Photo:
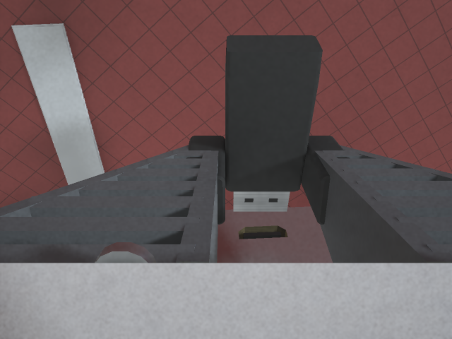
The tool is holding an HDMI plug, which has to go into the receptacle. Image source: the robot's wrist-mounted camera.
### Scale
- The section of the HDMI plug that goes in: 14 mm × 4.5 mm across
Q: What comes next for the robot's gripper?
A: Swing the HDMI plug's tail end 3° away from the camera, pivoting on its tip. Roll it 4° counterclockwise, as seen from its tail end. Move the HDMI plug 1.5 mm right and 3.9 mm away from the camera. Then guide it straight in.
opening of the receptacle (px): x=262, y=232
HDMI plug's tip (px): x=259, y=205
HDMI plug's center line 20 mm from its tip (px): x=264, y=145
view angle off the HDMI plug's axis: 45°
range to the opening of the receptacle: 11.2 cm
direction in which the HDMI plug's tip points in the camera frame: [0.00, 0.77, 0.64]
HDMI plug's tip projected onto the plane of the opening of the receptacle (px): x=256, y=241
